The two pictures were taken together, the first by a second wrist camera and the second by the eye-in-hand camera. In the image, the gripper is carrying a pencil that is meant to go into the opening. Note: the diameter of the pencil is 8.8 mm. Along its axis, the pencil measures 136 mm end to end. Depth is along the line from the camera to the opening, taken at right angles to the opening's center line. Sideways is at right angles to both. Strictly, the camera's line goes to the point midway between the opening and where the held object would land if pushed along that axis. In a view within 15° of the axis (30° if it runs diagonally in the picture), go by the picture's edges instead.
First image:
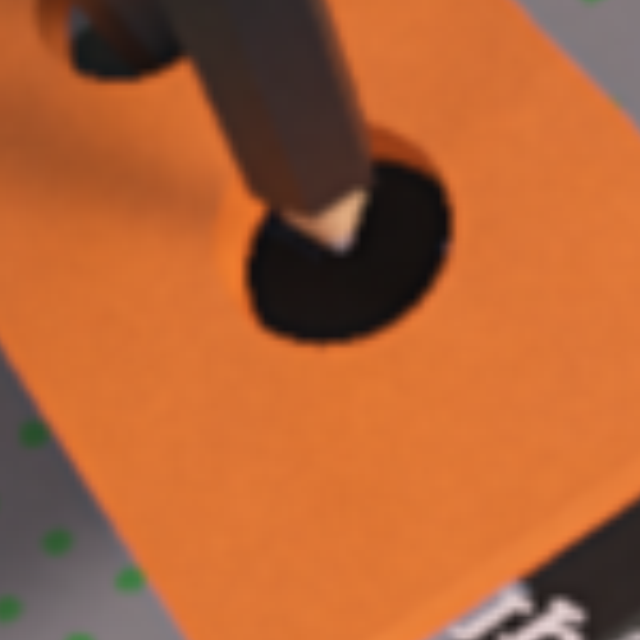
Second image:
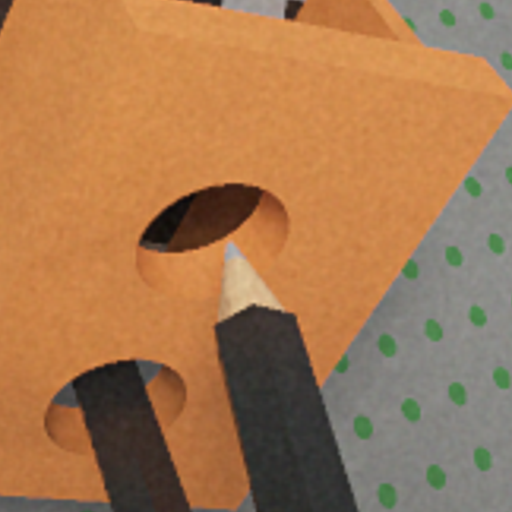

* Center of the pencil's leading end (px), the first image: (340, 242)
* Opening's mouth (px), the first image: (330, 231)
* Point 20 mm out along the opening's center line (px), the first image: (239, 121)
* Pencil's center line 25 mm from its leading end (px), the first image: (265, 47)
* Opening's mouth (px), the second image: (212, 243)
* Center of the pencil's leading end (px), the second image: (230, 245)
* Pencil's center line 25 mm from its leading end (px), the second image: (291, 461)
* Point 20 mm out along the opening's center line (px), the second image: (289, 403)
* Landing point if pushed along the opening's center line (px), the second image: (221, 227)
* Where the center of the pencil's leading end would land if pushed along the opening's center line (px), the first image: (350, 255)

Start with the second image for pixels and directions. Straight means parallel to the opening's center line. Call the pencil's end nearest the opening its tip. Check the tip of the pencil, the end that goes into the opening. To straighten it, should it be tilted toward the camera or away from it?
Toward the camera

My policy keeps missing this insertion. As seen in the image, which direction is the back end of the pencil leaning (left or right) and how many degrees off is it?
Left, 7.9 degrees

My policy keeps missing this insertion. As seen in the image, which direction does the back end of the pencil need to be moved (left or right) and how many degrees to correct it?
Right, 7.9 degrees

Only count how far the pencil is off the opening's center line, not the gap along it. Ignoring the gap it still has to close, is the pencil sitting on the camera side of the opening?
Yes

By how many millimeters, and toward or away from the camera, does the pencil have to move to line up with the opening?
1.7 mm away from the camera.

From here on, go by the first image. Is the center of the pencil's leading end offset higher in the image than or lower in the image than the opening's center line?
Lower

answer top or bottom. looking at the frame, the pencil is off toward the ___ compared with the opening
bottom
